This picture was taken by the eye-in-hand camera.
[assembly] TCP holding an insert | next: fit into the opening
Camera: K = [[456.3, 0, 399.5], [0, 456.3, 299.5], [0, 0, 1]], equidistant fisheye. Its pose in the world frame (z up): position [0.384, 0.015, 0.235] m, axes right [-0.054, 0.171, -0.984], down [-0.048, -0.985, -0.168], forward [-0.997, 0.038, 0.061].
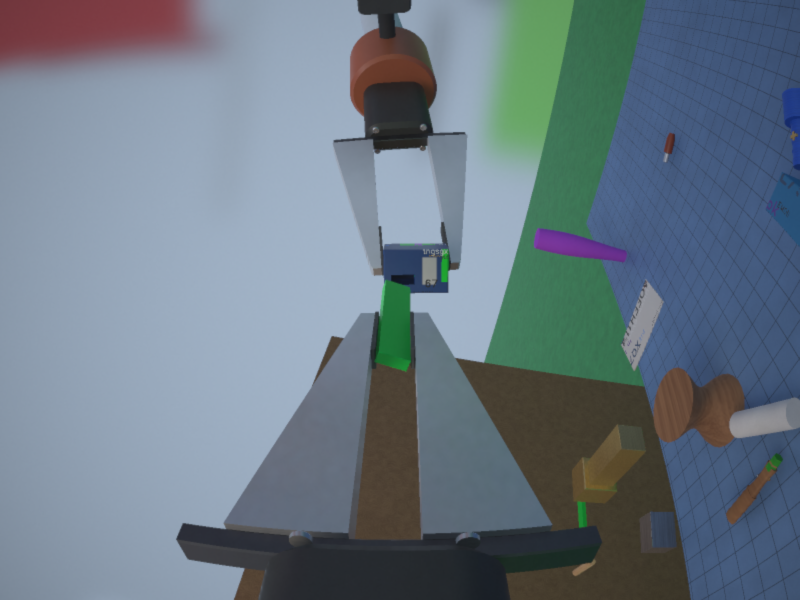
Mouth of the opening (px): (402, 279)
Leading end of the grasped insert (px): (396, 287)
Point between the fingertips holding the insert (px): (394, 320)
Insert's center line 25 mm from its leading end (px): (395, 312)
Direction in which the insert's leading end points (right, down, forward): [0.01, -0.46, 0.89]
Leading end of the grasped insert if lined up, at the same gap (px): (402, 293)
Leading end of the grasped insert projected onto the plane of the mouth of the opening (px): (397, 274)
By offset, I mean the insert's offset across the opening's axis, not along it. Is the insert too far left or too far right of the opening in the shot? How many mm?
Left, 3.1 mm
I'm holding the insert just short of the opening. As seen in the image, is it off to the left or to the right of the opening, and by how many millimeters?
To the left, 3.1 mm
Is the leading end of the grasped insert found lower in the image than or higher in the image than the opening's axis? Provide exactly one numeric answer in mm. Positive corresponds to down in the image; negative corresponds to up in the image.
-3.1
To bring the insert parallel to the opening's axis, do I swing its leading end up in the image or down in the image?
Down
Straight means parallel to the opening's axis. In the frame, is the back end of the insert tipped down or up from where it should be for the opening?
down
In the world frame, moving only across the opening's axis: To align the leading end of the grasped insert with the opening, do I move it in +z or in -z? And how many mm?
3.5 mm -z
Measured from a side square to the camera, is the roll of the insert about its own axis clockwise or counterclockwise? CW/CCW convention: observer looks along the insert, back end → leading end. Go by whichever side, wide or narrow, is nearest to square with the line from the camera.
Clockwise
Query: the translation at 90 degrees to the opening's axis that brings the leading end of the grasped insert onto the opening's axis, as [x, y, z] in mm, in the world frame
[-1.1, -2.4, -3.5]
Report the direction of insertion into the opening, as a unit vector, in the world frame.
[-0.94, 0.31, 0.10]
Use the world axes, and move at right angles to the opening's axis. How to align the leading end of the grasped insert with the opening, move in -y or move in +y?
-y
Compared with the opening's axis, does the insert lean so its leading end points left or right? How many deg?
0 degrees
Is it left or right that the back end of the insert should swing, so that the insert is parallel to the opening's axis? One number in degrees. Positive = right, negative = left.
0
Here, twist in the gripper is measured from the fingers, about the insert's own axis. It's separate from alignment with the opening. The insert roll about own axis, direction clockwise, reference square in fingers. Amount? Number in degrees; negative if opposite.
20
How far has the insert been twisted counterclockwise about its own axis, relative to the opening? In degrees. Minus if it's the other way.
-20
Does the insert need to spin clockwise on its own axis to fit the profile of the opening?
No
